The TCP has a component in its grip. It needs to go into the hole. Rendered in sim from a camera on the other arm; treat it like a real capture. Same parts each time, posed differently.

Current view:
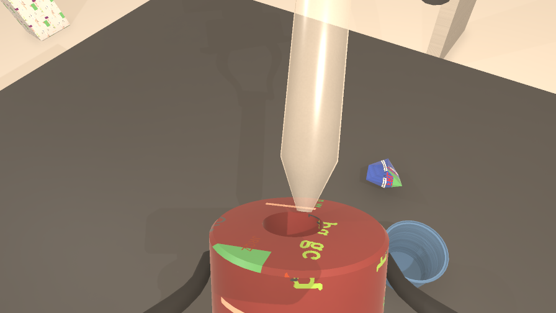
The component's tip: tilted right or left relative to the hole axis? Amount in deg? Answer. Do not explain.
Left, 4.2°
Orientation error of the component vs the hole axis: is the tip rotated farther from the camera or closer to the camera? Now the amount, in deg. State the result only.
Closer, 16.2°
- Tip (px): (304, 211)
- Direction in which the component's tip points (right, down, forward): [-0.10, 0.99, -0.08]

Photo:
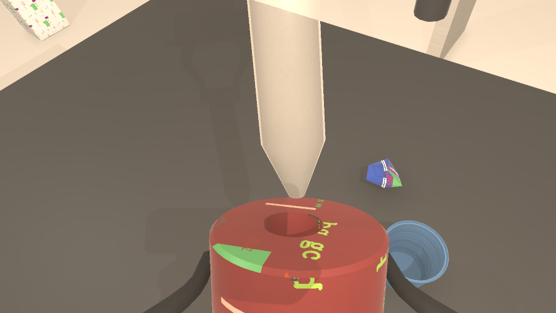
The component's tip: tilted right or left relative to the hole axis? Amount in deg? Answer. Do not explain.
Right, 4.6°
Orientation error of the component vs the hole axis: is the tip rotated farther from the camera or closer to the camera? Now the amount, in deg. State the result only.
Farther, 3.0°
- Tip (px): (296, 195)
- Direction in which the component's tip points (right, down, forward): [0.08, 0.97, 0.25]

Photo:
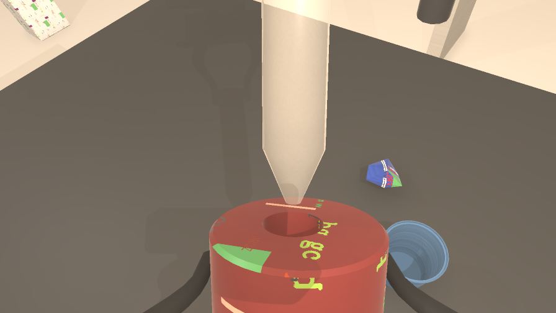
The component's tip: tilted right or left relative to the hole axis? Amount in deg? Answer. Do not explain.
0.0°
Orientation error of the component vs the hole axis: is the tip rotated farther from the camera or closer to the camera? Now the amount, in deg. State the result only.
0.0°
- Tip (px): (293, 202)
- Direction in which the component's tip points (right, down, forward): [0.00, 0.98, 0.20]

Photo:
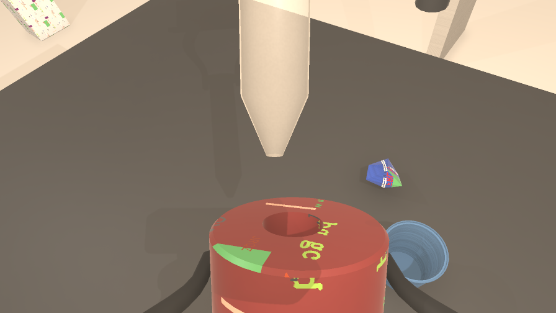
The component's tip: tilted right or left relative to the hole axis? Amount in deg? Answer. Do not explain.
0.0°
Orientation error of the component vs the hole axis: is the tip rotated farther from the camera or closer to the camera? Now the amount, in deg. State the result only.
0.0°
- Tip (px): (274, 155)
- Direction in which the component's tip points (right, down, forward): [0.00, 0.98, 0.20]

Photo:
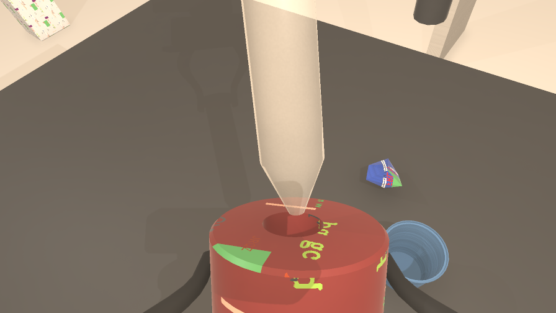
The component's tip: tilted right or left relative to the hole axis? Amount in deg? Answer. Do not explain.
Right, 5.4°
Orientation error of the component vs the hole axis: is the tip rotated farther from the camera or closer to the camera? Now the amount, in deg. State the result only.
Farther, 4.6°
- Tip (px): (296, 211)
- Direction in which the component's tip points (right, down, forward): [0.10, 0.96, 0.27]

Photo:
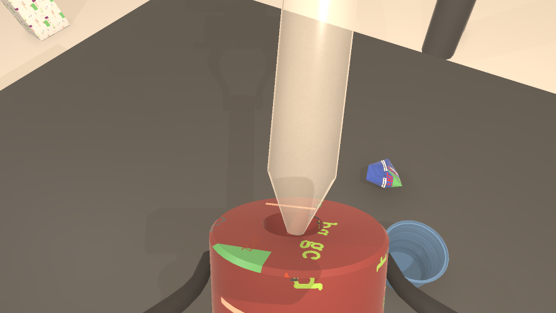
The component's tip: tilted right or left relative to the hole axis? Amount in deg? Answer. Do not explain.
Left, 4.8°
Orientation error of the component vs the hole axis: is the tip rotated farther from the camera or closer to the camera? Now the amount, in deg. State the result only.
Closer, 4.0°
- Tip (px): (295, 231)
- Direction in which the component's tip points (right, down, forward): [-0.09, 0.99, 0.14]
